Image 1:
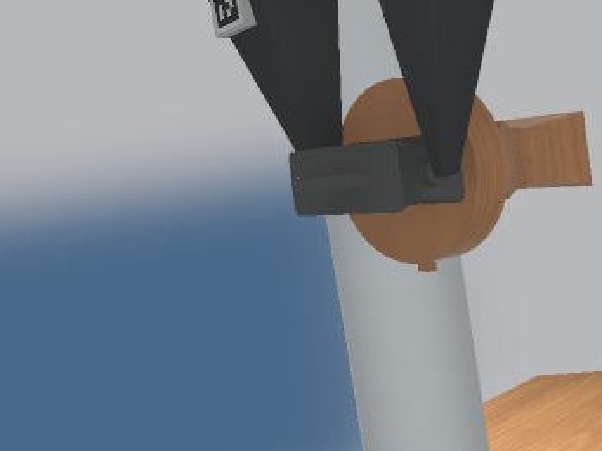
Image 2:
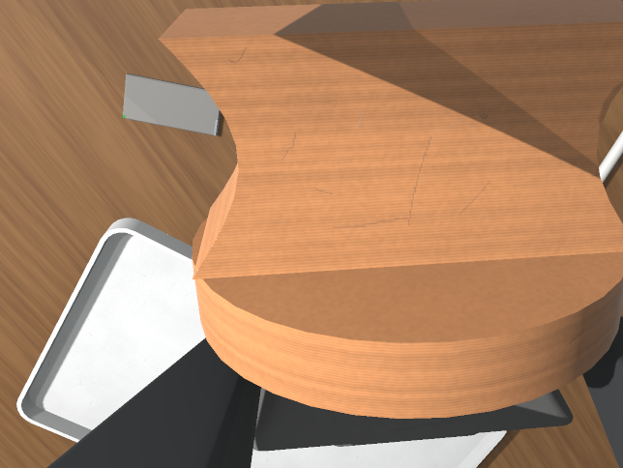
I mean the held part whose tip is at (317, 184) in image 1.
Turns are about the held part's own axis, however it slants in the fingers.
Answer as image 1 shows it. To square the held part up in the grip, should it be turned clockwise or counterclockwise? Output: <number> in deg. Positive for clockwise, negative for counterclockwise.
-5

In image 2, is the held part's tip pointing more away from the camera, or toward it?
Away
